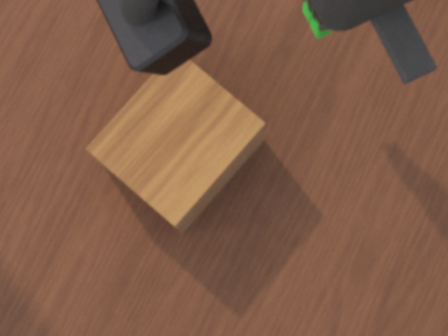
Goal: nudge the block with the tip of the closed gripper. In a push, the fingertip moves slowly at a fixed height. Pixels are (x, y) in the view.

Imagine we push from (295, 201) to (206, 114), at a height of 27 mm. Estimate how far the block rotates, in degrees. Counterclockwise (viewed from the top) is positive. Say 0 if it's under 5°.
37
